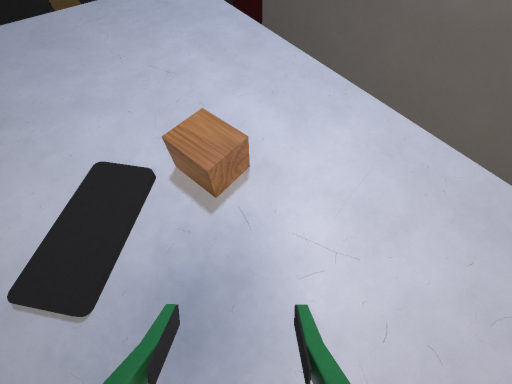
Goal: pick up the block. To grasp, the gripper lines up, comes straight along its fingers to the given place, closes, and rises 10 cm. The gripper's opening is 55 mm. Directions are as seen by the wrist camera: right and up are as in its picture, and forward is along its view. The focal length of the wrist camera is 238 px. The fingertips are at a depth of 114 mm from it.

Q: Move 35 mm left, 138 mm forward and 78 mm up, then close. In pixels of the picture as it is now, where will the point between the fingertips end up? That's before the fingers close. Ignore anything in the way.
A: (213, 173)

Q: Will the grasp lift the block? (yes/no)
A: no

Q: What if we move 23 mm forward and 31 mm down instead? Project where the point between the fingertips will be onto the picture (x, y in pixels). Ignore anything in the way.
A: (240, 347)

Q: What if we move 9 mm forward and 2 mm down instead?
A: (238, 309)

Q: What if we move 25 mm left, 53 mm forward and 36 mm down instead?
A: (206, 326)

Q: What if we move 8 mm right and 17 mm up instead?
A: (252, 278)

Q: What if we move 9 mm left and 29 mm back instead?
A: (205, 356)

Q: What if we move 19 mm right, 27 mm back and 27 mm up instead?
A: (282, 277)
